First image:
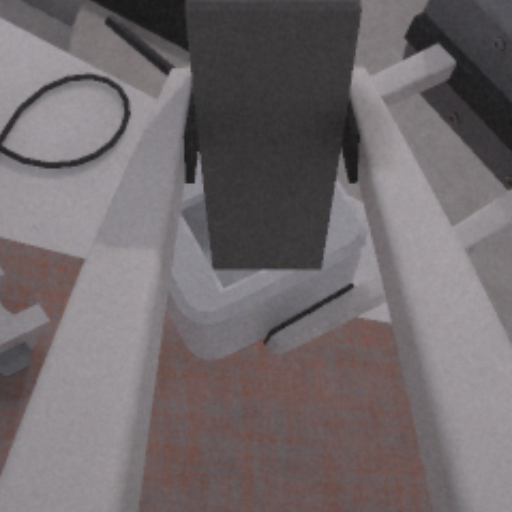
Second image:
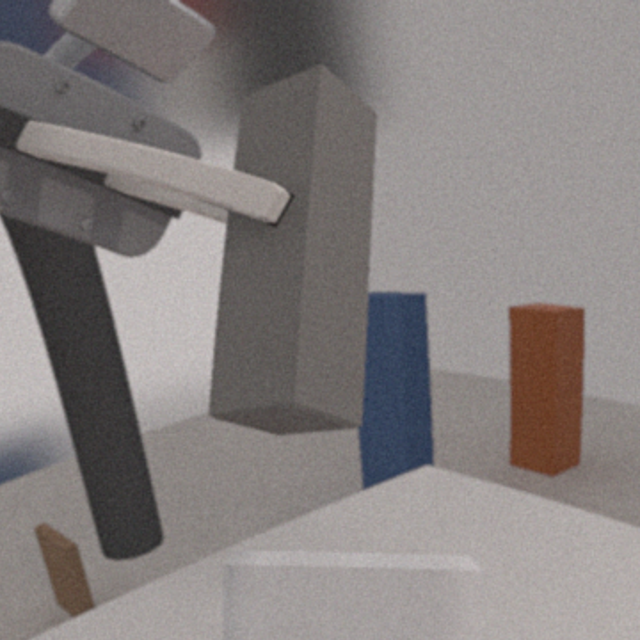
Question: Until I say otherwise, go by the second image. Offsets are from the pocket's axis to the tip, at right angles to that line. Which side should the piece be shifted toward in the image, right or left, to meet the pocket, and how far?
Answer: Right, 12.9 mm
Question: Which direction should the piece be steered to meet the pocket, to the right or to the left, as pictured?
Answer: It should be steered to the right.
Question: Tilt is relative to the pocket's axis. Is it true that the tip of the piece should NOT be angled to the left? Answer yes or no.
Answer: yes
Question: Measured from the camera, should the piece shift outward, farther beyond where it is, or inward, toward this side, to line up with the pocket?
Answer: Inward
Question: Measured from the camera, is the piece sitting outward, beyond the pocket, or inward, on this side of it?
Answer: Outward
